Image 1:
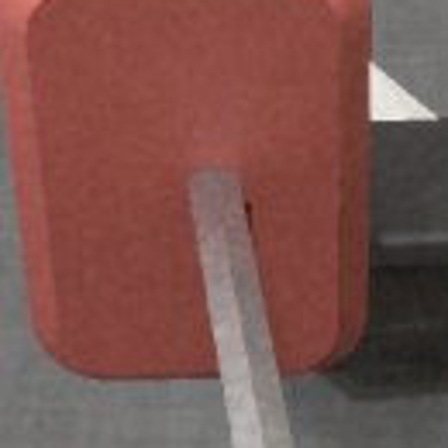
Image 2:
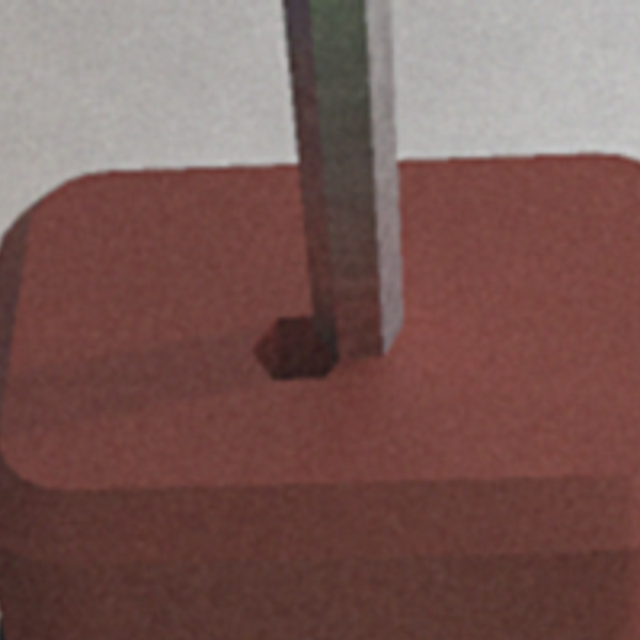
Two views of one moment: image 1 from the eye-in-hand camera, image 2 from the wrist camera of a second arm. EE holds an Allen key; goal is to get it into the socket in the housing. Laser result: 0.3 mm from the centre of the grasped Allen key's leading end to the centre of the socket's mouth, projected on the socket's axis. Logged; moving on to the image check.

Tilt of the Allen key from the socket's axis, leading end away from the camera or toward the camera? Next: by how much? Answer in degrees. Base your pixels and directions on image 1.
Away, 0.7°
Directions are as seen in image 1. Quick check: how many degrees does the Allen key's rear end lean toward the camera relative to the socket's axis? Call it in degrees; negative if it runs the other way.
0.7
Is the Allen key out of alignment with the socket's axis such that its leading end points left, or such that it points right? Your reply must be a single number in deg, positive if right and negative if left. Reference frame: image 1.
-5.8
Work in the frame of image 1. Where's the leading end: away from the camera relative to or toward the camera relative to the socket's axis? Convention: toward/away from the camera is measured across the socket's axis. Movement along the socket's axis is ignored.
Toward
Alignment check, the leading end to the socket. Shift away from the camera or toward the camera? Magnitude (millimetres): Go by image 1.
Away, 2.4 mm
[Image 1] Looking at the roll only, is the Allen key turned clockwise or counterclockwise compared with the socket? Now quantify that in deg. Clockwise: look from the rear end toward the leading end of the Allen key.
Counterclockwise, 4.7°
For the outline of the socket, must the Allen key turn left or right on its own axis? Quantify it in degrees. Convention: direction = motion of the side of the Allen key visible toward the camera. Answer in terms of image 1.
Right, 4.7°
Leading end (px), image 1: (213, 188)
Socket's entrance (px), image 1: (223, 218)
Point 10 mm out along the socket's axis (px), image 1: (224, 311)
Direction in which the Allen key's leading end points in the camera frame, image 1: [-0.12, -0.73, 0.68]
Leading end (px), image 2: (358, 331)
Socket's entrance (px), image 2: (300, 347)
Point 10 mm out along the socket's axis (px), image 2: (279, 145)
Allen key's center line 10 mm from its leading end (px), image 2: (346, 146)
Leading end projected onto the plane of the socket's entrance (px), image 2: (359, 336)
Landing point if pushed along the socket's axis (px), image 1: (213, 186)
